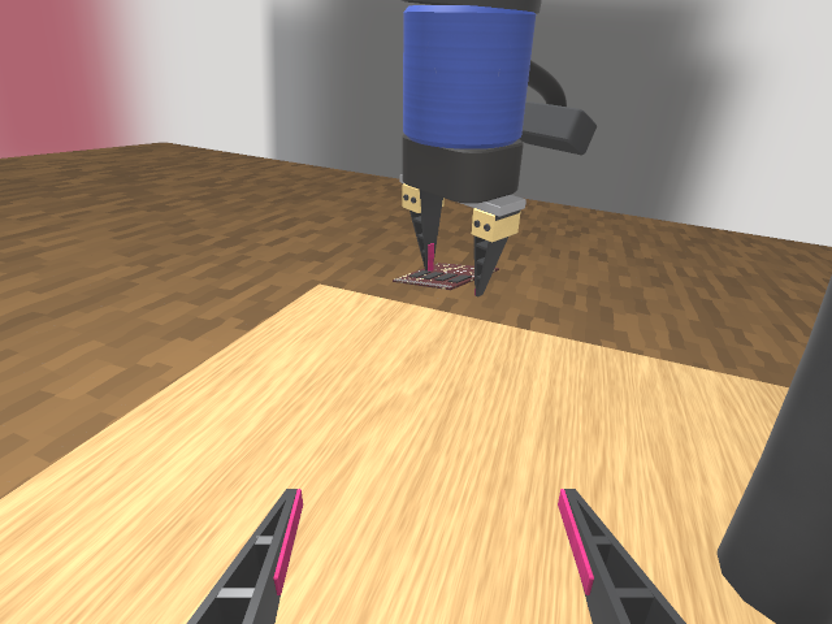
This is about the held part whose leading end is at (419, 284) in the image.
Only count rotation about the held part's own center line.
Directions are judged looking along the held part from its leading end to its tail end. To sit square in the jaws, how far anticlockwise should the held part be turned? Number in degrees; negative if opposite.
-16
